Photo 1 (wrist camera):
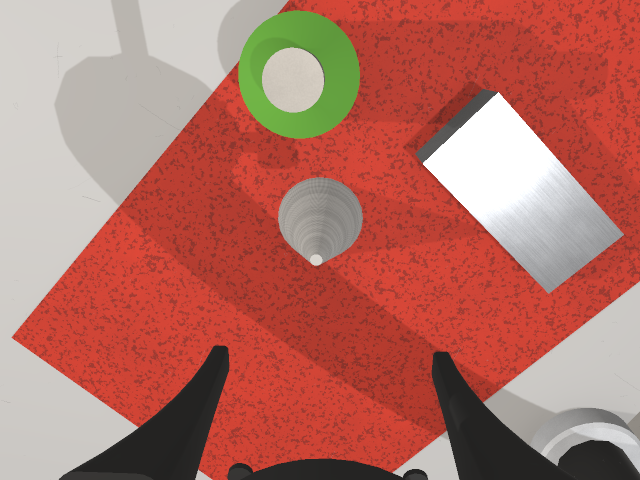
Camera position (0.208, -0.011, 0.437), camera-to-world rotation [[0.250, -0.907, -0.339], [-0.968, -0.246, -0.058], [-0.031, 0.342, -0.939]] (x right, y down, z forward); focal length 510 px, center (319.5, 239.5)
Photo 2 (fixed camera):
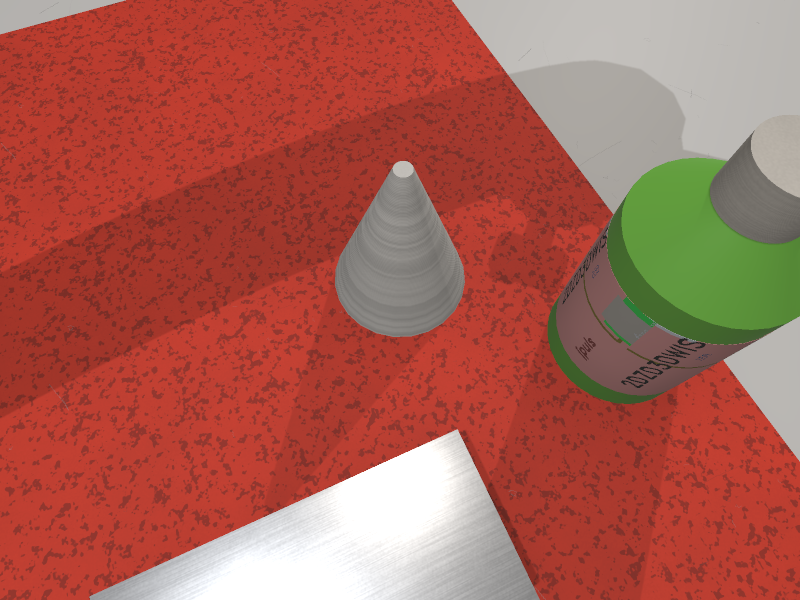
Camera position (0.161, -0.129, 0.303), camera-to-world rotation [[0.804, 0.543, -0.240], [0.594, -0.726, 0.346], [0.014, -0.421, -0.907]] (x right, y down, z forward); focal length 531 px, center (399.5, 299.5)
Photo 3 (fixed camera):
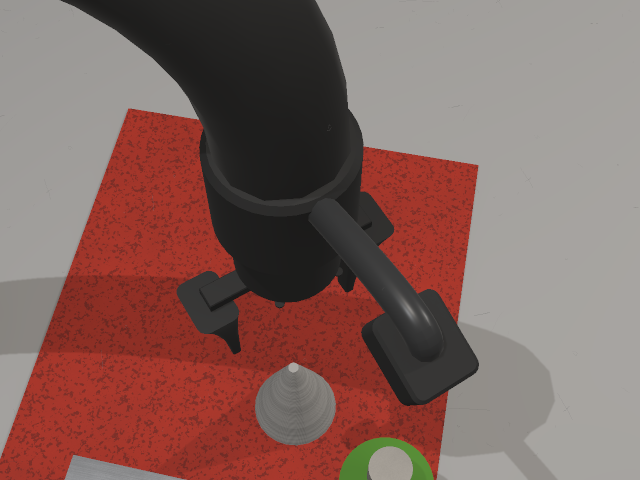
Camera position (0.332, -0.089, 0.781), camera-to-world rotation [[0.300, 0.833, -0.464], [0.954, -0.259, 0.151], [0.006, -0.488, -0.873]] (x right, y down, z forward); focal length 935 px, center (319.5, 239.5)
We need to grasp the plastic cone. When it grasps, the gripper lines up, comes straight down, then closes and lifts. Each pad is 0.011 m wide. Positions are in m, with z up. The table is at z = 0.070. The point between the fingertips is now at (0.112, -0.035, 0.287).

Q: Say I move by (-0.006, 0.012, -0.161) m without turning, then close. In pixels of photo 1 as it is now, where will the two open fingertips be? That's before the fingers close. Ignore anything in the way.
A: (258, 221) and (367, 224)

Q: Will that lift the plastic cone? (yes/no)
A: no
